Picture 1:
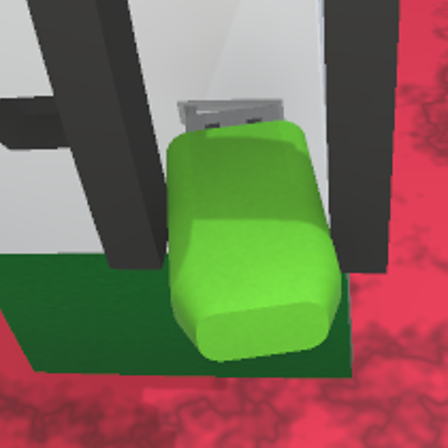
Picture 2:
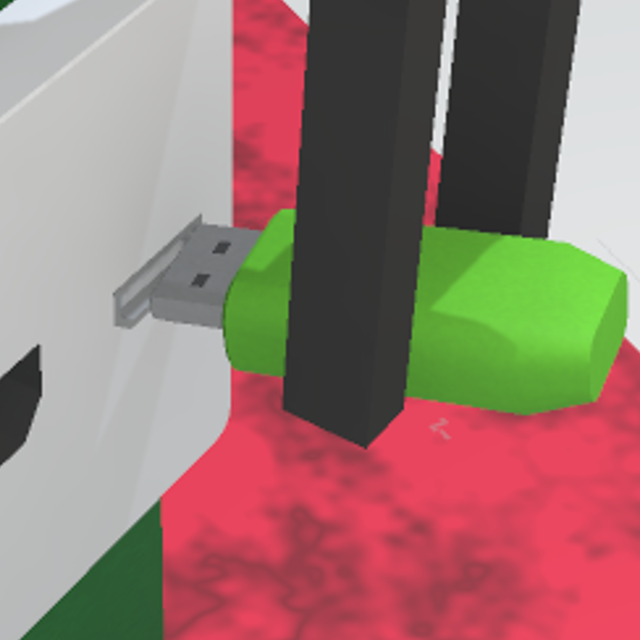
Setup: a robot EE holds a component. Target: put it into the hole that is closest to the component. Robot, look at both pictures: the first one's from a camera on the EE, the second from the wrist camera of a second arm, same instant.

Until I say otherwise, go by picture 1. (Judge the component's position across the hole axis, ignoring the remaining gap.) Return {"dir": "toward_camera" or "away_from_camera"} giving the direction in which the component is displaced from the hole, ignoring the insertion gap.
{"dir": "toward_camera"}

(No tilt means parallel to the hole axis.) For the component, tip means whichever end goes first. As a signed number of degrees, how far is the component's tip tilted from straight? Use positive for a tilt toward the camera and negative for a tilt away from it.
-11°

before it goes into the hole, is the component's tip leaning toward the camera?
no

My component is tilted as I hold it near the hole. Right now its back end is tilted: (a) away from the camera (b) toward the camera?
b

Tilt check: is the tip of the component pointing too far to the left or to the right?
left

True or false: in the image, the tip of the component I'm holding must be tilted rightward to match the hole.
True

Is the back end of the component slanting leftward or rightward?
It slants rightward.
